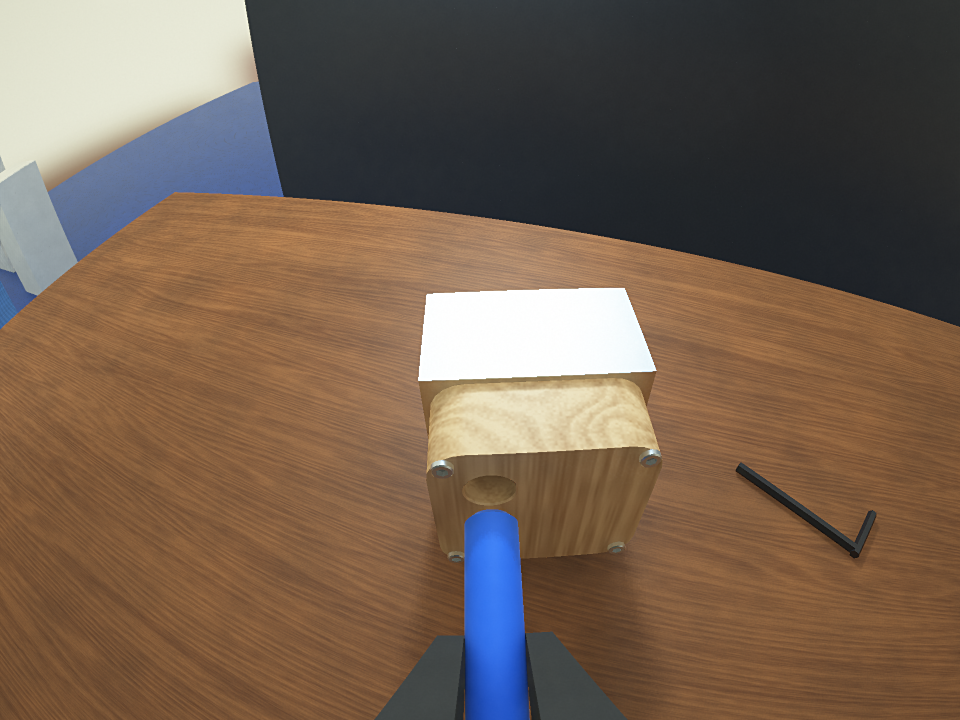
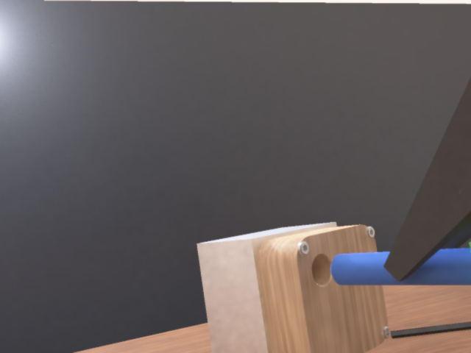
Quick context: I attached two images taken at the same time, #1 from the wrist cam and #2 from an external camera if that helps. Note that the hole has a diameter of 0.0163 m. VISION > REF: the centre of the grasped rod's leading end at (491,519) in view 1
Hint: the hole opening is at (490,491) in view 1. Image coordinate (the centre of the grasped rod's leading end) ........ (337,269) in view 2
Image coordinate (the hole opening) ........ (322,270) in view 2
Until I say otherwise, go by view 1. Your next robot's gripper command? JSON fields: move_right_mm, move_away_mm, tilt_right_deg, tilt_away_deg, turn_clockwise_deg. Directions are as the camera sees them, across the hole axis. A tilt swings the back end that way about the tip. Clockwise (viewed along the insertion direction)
{"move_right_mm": 0.0, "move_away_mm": 0.0, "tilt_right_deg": 0, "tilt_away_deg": 0, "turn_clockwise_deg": 0}
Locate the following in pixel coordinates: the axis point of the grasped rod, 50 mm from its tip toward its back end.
(496,683)
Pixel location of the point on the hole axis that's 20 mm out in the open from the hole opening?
(492,548)
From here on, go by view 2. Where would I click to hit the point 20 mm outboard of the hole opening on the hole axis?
(353,269)
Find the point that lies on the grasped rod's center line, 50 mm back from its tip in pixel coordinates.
(426,267)
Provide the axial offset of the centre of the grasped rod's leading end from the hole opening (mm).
10.1 mm
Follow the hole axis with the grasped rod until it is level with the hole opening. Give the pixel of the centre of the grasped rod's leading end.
(322,270)
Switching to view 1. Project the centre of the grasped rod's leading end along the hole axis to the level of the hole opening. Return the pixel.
(490,491)
